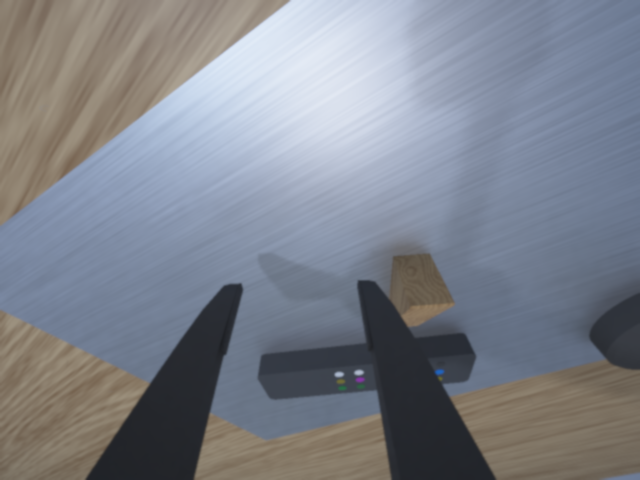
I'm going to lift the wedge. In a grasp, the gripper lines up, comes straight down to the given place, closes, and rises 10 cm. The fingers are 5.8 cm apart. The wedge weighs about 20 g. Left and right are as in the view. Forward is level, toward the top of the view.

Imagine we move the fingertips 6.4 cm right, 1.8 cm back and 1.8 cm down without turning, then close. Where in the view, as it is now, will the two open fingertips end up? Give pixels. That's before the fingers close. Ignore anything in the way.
(361, 282) and (457, 280)

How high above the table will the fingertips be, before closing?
1.3 cm

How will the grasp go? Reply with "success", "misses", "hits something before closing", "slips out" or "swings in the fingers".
success
